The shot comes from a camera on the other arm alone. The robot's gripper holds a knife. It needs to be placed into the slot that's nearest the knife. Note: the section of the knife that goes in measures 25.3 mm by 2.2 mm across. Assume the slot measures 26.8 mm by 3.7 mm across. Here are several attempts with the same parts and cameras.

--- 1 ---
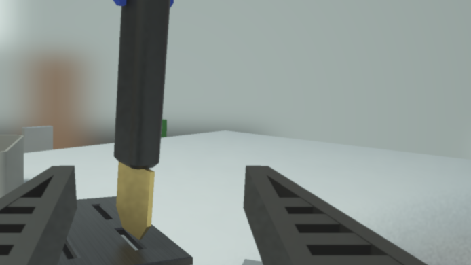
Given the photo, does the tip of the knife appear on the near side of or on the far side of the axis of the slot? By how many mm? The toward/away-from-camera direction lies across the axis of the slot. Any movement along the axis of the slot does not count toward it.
2.6 mm to the near side

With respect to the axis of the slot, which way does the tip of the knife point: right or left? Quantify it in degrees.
2 degrees left

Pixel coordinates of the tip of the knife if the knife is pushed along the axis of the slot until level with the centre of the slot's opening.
(131, 239)

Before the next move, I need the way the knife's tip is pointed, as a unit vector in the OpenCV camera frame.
[-0.07, 0.98, 0.17]

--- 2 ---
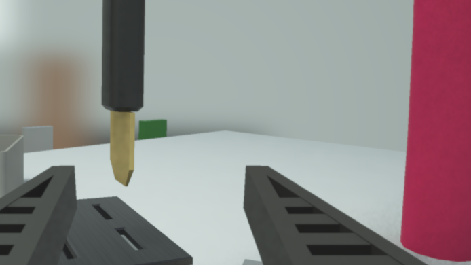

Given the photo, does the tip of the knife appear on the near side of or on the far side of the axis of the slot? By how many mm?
1.4 mm to the near side

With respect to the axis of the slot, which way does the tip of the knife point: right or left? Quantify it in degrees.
0 degrees

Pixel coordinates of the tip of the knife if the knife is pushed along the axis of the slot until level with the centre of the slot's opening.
(120, 238)

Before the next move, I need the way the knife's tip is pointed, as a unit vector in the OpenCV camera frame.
[-0.02, 1.00, 0.10]

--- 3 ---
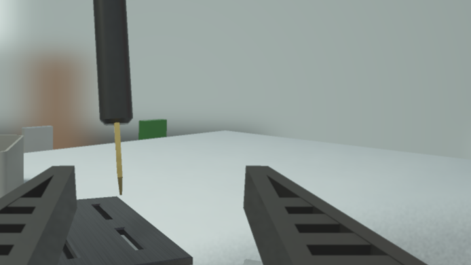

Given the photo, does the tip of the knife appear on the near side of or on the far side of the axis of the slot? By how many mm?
6.2 mm to the far side

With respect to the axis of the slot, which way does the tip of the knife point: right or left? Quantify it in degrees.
4 degrees right

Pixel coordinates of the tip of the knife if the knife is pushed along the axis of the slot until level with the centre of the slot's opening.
(119, 232)

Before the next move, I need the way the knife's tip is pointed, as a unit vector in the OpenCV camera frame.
[0.06, 1.00, -0.05]

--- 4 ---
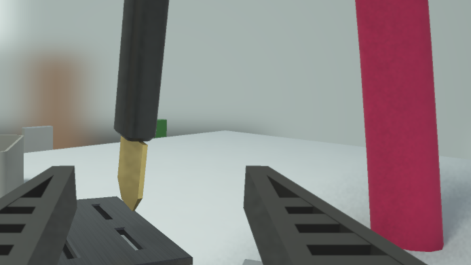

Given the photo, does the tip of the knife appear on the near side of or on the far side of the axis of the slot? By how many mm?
2.8 mm to the far side

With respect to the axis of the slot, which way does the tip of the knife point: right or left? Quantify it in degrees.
4 degrees left

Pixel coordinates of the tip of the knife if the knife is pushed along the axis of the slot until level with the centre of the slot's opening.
(127, 235)

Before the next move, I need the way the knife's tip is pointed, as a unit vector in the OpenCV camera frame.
[-0.10, 0.97, 0.21]

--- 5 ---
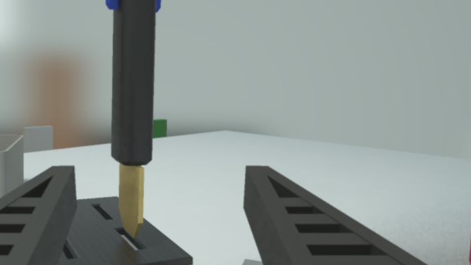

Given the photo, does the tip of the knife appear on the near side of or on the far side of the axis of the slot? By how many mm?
0.0 mm

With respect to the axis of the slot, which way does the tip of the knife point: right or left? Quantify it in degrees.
0 degrees

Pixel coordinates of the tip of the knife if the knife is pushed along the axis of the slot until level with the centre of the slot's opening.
(129, 237)

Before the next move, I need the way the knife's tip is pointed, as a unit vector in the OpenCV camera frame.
[-0.03, 1.00, 0.09]

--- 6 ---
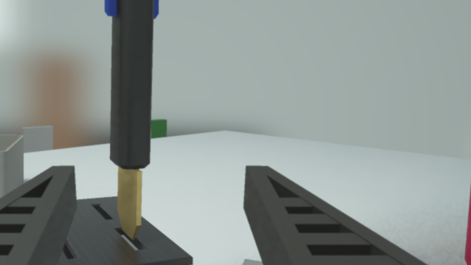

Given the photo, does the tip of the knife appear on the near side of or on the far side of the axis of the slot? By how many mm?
3.8 mm to the far side

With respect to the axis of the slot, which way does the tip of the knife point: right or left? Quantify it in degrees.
0 degrees

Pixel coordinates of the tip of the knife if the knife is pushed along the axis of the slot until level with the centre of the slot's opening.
(128, 234)

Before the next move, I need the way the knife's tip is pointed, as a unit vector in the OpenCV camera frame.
[-0.03, 1.00, 0.09]

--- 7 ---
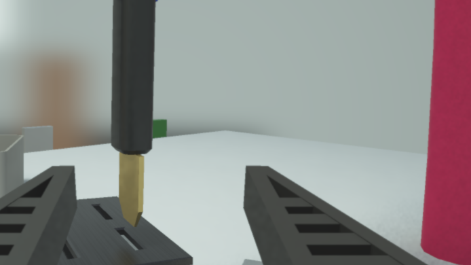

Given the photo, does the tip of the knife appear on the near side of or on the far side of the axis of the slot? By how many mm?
0.0 mm

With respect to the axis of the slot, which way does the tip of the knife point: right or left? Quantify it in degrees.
0 degrees

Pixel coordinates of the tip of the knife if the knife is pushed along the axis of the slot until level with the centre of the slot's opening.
(129, 237)

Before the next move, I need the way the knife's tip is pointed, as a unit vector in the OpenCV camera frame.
[-0.02, 1.00, 0.09]

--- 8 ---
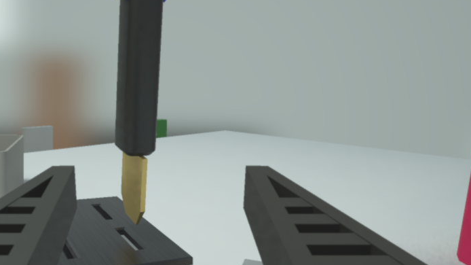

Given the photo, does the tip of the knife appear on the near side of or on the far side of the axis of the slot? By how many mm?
5.9 mm to the far side

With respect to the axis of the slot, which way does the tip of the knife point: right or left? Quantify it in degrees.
1 degree left

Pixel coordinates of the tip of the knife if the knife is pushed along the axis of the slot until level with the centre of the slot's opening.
(131, 233)

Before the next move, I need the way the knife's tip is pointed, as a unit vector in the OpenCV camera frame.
[-0.05, 0.98, 0.18]
